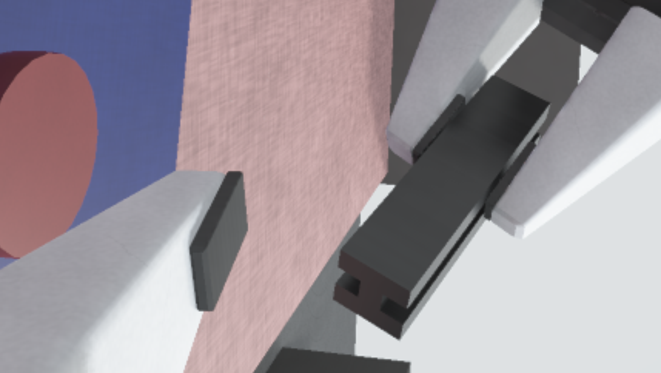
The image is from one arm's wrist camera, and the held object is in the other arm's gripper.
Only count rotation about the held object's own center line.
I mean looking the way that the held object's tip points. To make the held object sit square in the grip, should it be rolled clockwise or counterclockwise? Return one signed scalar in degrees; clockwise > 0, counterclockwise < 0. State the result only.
-5.0
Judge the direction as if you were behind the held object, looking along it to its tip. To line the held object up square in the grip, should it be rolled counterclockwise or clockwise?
Counterclockwise
